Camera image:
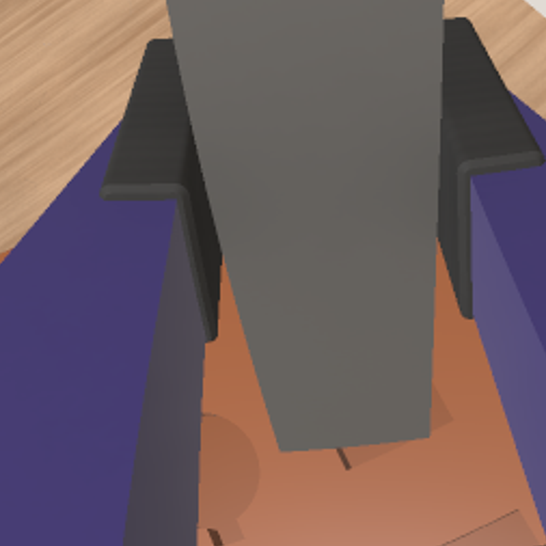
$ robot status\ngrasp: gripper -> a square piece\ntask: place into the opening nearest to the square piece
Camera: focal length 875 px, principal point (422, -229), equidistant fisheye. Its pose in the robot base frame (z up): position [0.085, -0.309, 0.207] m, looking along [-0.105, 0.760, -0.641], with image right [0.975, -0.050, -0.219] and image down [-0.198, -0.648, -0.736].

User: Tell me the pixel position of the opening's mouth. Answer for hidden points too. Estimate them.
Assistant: (374, 397)
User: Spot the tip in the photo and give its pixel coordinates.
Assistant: (347, 388)
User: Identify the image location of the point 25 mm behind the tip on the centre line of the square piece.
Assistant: (336, 301)
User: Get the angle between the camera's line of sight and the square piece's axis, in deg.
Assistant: 27°
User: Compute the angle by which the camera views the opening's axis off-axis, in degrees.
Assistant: 17°
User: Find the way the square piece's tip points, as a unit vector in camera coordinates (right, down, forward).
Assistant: [-0.01, 0.92, 0.39]
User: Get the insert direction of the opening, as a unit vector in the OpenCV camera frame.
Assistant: [0.22, 0.74, 0.64]
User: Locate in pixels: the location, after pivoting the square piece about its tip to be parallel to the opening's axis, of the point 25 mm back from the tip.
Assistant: (284, 357)
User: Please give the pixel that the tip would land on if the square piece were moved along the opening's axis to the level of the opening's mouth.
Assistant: (400, 413)
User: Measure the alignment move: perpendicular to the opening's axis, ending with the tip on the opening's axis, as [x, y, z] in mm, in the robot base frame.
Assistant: [-4.4, 3.3, 0.0]
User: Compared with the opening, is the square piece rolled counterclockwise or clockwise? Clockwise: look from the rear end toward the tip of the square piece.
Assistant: clockwise
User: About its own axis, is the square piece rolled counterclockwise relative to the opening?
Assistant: no
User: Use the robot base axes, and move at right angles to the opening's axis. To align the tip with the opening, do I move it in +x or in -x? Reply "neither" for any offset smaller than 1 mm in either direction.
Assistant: -x
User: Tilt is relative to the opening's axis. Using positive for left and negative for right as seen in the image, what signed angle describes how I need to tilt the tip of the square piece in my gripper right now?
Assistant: -12°
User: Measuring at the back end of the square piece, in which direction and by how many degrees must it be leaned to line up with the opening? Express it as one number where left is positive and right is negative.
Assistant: +12°
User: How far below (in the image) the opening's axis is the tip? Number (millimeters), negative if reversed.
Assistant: 3.1
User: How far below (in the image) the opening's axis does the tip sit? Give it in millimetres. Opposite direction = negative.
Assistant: 3.1
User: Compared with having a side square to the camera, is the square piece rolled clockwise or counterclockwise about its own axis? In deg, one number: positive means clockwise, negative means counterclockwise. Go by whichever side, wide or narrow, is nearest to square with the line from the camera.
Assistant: 0
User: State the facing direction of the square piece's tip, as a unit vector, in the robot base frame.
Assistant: [-0.23, -0.30, -0.93]
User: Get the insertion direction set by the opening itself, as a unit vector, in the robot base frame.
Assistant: [0.00, 0.00, -1.00]
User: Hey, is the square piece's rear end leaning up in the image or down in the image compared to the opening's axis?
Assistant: up
